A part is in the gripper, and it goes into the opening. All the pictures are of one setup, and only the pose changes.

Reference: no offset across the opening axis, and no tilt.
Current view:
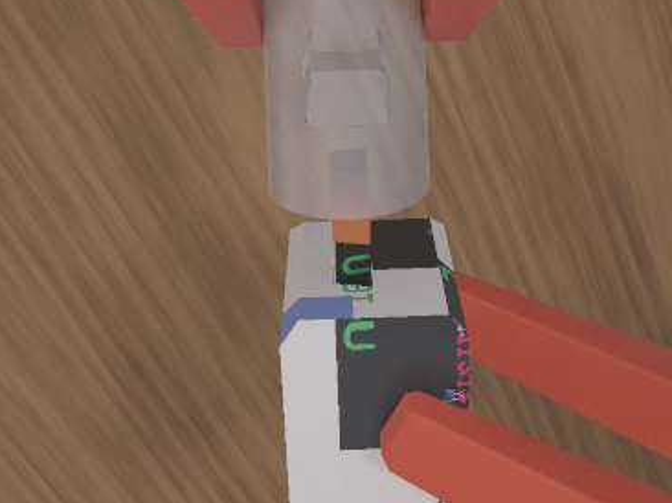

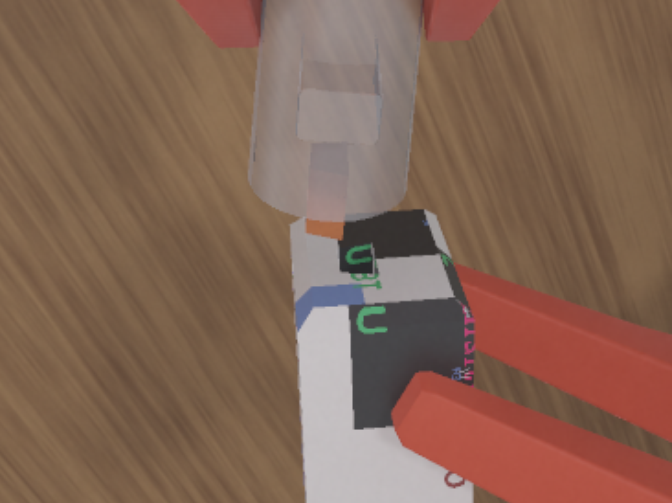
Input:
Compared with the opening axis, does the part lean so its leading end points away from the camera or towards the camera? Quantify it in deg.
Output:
7° away
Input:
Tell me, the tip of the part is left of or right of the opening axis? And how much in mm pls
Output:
4 mm left
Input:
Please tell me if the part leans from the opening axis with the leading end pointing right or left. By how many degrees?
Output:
7° left
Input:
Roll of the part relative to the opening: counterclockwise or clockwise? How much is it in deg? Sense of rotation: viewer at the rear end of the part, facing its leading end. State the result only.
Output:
4° clockwise
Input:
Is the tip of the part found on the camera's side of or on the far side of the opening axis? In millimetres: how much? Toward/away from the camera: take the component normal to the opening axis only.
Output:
4 mm to the camera's side

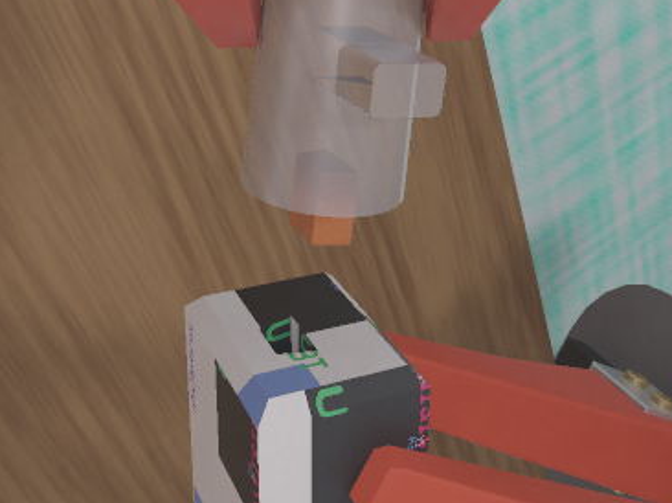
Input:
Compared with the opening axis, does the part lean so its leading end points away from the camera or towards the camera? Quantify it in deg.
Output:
2° towards
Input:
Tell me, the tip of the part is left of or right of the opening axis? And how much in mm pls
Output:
4 mm right
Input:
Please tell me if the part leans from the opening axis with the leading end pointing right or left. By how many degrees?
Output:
6° left
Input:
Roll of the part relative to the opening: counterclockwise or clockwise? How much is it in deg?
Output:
4° counterclockwise
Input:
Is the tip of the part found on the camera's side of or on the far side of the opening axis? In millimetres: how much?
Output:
2 mm to the far side

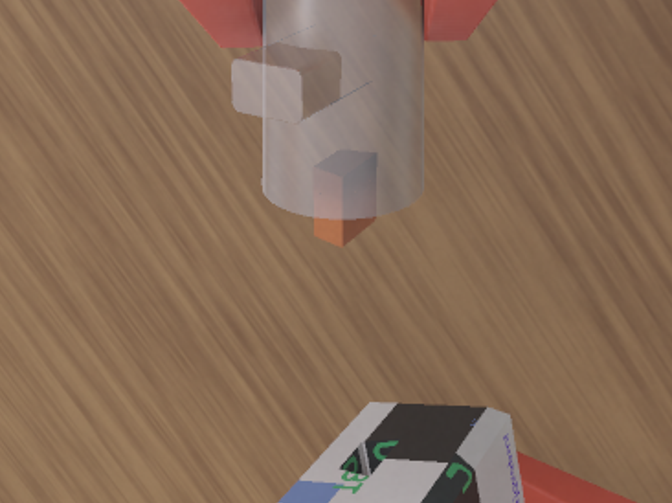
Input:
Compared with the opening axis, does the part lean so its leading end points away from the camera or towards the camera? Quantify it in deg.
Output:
11° away
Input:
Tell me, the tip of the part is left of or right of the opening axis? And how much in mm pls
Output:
2 mm right
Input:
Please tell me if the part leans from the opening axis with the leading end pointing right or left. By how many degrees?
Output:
10° left
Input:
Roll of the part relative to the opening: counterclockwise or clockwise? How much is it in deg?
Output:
3° clockwise
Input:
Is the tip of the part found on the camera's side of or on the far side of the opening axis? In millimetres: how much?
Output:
4 mm to the far side
